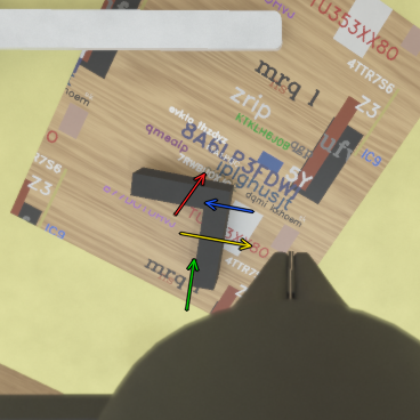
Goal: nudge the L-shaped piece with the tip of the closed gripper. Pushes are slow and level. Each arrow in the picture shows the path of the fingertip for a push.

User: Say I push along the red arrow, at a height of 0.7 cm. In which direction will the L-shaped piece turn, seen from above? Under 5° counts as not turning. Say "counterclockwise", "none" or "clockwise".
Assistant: clockwise
